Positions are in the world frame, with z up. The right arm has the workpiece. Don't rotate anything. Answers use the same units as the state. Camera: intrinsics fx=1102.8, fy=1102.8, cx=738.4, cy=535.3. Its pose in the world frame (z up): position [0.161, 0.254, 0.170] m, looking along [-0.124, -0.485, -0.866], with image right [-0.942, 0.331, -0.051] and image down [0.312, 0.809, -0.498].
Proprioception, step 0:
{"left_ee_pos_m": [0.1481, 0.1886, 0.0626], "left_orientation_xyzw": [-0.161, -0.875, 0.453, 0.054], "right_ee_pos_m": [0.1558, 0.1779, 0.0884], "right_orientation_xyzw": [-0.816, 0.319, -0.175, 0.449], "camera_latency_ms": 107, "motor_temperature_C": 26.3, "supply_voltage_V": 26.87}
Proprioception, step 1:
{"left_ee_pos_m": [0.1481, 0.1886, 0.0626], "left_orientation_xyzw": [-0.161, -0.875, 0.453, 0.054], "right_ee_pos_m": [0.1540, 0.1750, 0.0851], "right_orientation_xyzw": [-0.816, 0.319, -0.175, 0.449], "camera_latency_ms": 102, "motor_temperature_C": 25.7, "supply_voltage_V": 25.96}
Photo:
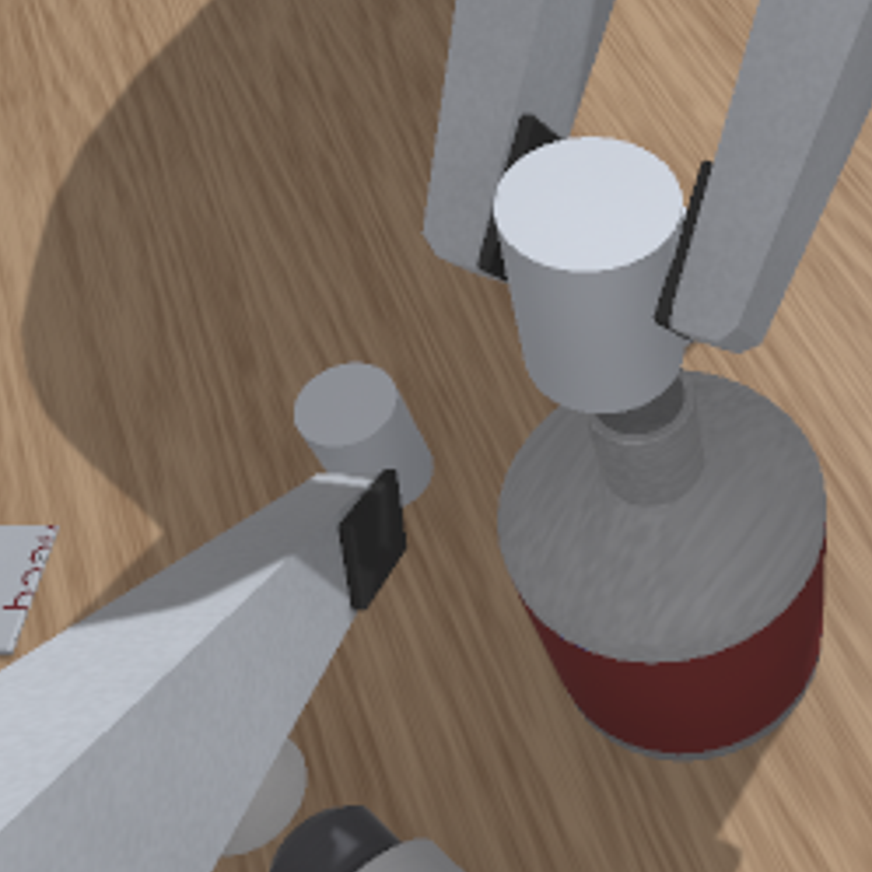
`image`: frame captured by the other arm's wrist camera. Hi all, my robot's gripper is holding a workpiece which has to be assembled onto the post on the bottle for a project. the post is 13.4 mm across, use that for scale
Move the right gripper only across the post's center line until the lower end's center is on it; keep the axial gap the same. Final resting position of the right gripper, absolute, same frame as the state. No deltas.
[0.1514, 0.1756, 0.0851]
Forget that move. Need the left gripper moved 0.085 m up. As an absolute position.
[0.1481, 0.1886, 0.1476]
